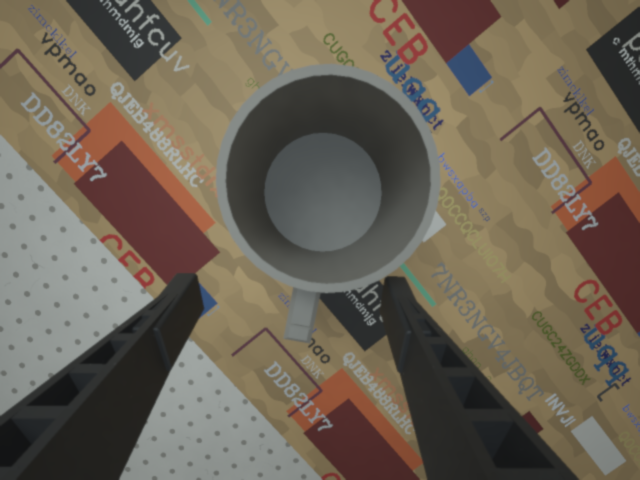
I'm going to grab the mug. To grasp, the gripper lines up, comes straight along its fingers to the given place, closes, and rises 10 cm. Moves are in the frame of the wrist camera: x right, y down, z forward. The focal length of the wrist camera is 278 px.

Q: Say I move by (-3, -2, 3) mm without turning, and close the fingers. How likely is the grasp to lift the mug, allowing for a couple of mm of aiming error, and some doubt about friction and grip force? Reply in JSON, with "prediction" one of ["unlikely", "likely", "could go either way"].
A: {"prediction": "likely"}

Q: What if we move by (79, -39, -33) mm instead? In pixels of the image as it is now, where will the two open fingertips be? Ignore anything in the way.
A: (396, 193) and (637, 198)

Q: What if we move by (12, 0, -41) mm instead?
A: (184, 316) and (449, 320)

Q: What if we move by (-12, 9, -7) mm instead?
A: (166, 315) and (356, 318)

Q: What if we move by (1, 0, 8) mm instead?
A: (210, 288) and (380, 291)
